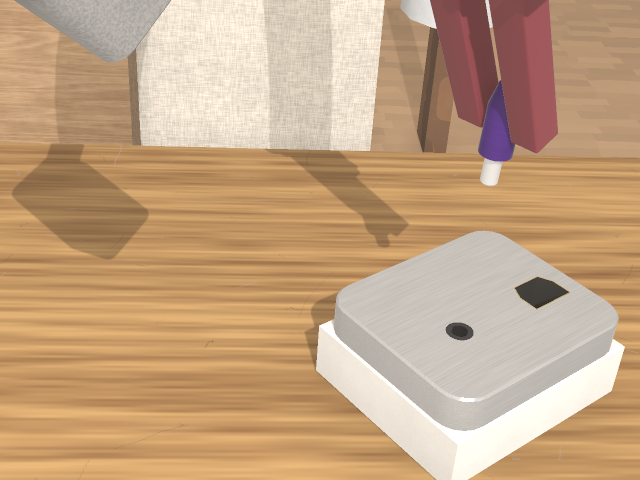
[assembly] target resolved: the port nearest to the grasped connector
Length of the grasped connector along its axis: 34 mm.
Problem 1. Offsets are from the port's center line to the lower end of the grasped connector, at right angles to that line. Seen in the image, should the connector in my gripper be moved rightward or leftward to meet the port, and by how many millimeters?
Leftward, 0.7 mm
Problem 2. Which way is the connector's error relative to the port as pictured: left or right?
Right
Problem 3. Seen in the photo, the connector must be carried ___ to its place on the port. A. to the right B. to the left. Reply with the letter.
B
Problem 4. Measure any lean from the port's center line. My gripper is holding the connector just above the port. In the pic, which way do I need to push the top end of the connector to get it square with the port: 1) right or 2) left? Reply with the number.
2
